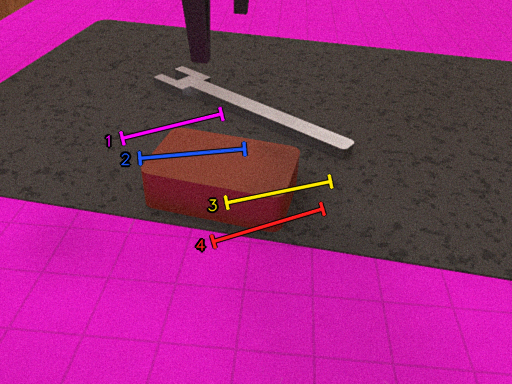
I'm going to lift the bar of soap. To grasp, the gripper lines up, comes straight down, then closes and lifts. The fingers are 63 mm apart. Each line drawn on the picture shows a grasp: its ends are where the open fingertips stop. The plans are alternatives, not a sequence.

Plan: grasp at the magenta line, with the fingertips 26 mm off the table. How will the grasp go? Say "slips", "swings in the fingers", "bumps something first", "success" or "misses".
misses

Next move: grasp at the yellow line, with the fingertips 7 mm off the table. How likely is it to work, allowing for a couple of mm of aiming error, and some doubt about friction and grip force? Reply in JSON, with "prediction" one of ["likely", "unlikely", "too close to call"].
{"prediction": "unlikely"}

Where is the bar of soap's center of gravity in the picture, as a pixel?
[223, 176]
